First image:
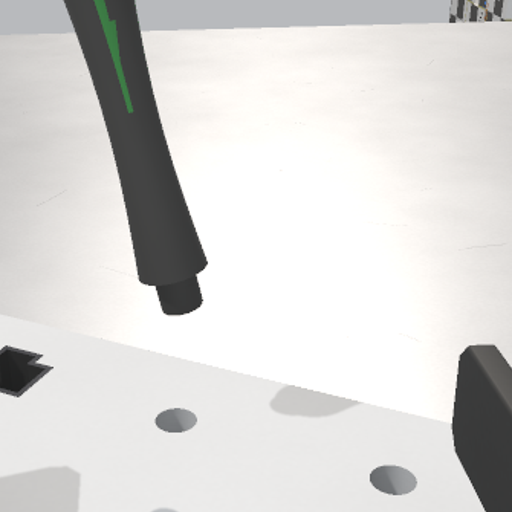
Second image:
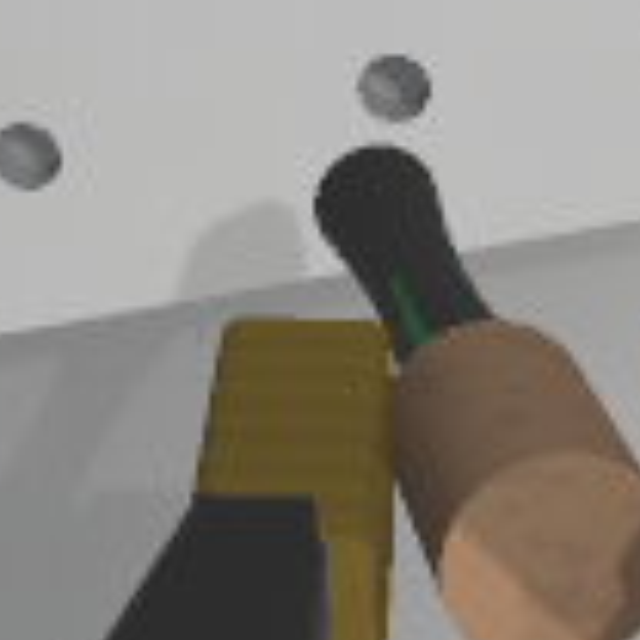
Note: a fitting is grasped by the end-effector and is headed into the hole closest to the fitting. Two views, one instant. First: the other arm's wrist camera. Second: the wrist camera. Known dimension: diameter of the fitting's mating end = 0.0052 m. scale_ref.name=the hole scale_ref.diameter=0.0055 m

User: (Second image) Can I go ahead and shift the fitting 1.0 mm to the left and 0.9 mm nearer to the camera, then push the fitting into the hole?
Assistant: Not yet. That move goes the wrong way. Swing the fitting's back end 12° to the left and 6° further from the camera, pivoting on its tip. Move the fitting 1.0 mm to the right and 0.9 mm nearer to the camera. Then push it straight in.
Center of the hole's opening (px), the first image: (176, 420)
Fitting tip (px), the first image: (182, 306)
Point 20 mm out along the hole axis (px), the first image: (171, 284)
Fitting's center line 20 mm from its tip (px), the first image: (140, 149)
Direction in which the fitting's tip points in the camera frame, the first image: [0.23, 0.89, 0.39]
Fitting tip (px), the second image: (365, 182)
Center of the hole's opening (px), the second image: (394, 88)
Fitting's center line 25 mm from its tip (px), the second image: (428, 307)
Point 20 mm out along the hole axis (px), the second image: (378, 189)
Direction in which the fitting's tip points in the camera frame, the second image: [-0.23, -0.33, 0.92]
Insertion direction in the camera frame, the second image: [-0.02, -0.40, 0.92]
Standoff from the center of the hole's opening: 17.0 mm
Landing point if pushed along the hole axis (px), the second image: (379, 97)
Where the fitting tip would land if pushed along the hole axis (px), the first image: (186, 420)
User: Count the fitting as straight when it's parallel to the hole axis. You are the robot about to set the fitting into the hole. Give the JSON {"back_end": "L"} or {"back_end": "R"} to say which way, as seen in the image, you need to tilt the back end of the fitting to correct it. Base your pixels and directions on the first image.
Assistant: {"back_end": "R"}
